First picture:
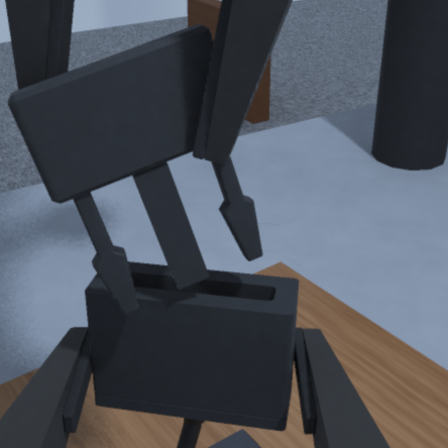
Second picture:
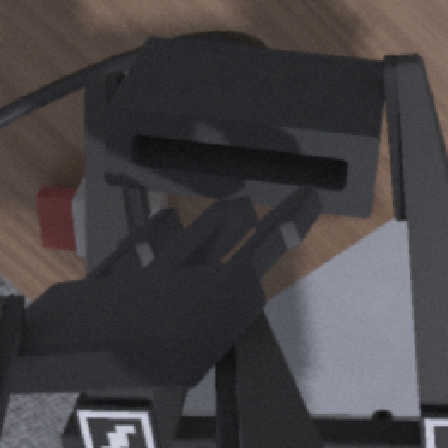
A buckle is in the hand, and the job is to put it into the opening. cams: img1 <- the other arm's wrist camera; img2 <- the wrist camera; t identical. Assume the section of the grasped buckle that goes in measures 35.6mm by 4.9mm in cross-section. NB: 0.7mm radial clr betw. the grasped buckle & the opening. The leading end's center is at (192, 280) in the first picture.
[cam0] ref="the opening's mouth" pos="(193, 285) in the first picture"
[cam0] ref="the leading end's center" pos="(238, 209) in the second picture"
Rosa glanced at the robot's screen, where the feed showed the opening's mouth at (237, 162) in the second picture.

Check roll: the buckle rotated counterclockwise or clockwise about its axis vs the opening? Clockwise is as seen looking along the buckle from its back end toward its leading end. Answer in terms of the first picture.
Counterclockwise
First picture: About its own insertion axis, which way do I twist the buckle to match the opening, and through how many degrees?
Clockwise, through 27 degrees.
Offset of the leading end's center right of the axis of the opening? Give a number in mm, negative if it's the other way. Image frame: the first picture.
-0.2
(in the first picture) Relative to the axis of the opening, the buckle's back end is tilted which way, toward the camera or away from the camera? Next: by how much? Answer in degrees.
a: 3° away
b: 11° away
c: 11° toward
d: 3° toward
a
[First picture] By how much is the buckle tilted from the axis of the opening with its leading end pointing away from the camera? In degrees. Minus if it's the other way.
-3
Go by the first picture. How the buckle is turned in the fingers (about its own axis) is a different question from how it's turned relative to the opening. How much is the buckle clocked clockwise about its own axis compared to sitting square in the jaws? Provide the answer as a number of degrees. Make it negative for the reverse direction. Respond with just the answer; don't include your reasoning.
-27
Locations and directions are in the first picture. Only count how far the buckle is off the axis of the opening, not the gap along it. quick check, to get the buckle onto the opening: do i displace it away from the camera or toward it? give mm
away from the camera, 6.4 mm
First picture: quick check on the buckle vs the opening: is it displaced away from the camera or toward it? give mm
toward the camera, 6.4 mm
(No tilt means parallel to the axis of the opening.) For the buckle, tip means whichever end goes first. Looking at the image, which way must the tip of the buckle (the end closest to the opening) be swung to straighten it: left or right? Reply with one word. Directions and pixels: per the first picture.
left
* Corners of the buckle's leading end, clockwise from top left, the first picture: (120, 305), (257, 248), (263, 255), (123, 315)
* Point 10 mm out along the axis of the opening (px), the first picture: (193, 246)
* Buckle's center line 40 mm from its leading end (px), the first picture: (124, 103)
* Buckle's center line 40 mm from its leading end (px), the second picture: (108, 337)
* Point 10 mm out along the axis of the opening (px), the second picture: (228, 191)
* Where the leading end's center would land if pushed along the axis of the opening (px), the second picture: (242, 195)
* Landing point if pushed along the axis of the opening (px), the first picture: (192, 300)
